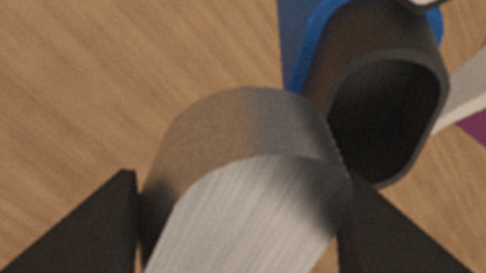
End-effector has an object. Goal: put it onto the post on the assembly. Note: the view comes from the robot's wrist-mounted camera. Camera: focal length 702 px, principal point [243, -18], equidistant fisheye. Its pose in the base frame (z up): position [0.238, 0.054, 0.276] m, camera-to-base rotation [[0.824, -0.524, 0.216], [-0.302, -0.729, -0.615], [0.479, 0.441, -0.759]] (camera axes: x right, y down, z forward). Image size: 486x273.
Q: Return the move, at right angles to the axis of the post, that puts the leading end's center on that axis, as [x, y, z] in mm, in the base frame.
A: [23.9, -4.5, 13.1]
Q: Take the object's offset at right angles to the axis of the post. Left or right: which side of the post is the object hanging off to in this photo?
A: left
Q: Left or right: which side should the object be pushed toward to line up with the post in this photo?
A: right
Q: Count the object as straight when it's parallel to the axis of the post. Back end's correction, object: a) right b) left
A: b
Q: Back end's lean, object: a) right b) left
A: a
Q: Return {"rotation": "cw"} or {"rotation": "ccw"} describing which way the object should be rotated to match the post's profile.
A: {"rotation": "ccw"}
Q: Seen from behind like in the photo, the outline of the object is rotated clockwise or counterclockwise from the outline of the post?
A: clockwise
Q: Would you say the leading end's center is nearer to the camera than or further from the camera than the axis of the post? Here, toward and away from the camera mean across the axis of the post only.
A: Further
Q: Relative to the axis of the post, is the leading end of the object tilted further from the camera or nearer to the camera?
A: Nearer
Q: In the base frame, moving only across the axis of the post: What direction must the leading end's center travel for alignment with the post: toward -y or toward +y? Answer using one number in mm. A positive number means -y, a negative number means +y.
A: +4.5
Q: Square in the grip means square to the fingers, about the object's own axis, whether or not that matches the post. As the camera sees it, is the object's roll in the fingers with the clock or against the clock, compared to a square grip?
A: with the clock
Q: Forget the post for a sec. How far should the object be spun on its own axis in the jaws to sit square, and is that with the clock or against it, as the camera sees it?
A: 20.6 degrees against the clock
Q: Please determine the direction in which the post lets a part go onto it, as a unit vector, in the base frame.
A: [0.46, -0.14, -0.88]
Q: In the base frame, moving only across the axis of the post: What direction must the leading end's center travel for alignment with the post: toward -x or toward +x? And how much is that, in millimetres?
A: 23.9 mm +x
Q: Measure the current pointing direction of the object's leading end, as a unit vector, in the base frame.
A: [0.30, -0.07, -0.95]
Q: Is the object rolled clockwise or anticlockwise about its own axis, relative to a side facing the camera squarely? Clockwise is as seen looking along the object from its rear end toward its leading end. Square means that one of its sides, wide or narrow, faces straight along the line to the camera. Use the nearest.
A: Clockwise
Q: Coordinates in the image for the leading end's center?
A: [228, 178]
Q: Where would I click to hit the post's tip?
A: [375, 127]
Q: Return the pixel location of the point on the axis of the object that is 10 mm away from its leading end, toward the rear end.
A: [238, 221]
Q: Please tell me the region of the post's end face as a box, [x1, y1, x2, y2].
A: [303, 48, 450, 193]
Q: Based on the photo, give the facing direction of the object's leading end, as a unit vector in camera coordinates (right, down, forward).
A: [-0.19, -0.53, 0.83]
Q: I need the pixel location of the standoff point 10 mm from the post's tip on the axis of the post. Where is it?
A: [383, 166]
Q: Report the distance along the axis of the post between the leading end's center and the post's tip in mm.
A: 8.6 mm
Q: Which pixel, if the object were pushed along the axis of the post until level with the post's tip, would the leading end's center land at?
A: [228, 145]
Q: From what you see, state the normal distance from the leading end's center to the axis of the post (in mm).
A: 27.6
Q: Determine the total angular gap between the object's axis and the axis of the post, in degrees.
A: 10.9
